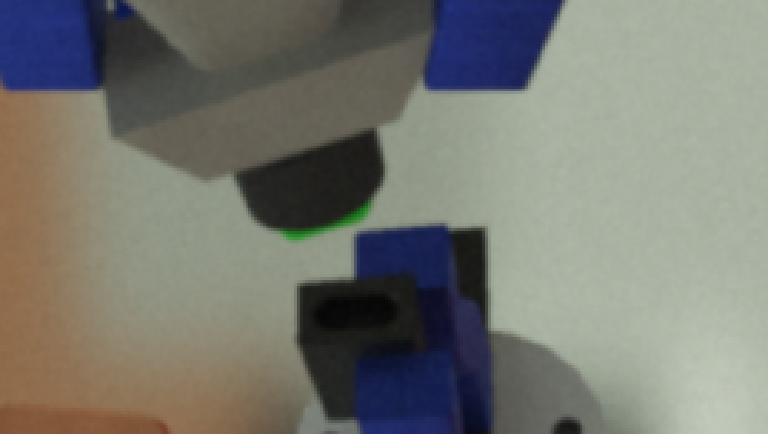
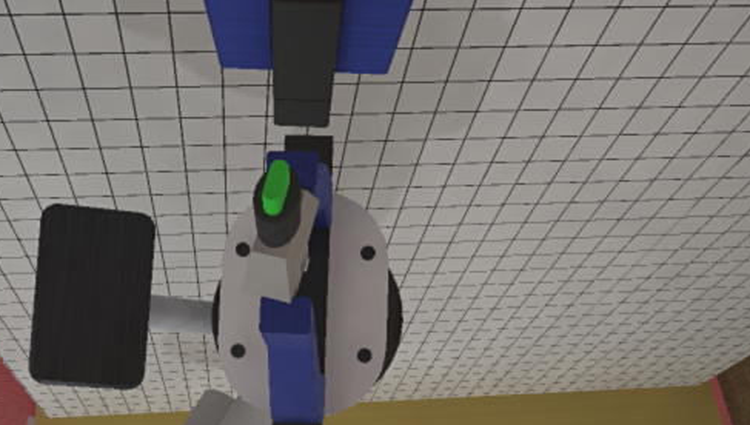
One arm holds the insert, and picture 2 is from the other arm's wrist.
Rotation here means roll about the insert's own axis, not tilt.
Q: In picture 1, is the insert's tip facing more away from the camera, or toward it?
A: Away
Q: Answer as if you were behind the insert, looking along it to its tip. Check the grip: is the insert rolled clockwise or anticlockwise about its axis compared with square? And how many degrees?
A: 12 deg anticlockwise
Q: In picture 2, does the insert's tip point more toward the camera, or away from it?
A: Toward
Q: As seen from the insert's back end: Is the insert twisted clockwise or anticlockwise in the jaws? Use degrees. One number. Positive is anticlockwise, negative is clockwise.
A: +12
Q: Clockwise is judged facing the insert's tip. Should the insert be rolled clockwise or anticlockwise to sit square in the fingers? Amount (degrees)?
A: 12 deg anticlockwise
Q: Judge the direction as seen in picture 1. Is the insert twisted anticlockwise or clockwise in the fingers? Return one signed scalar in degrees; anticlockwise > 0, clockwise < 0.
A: +12
